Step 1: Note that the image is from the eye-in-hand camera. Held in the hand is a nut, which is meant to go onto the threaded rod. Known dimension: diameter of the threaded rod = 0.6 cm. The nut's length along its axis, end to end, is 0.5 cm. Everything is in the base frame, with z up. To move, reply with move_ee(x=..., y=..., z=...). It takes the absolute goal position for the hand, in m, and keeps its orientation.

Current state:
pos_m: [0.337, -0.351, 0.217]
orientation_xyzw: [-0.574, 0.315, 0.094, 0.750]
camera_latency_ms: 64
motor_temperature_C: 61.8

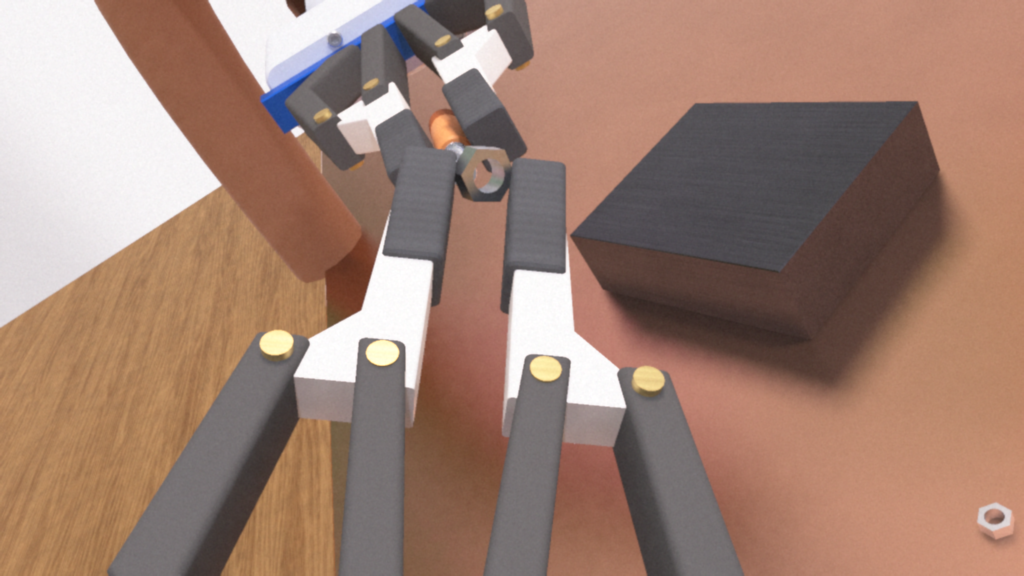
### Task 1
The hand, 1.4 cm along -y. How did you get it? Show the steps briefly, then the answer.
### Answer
Now at [0.337, -0.351, 0.217]
Move by [0.000, -0.014, 0.000]
x: 0.337 + 0.000 = 0.337
y: -0.351 - 0.014 = -0.365
z: 0.217 + 0.000 = 0.217
So: move_ee(x=0.337, y=-0.365, z=0.217)
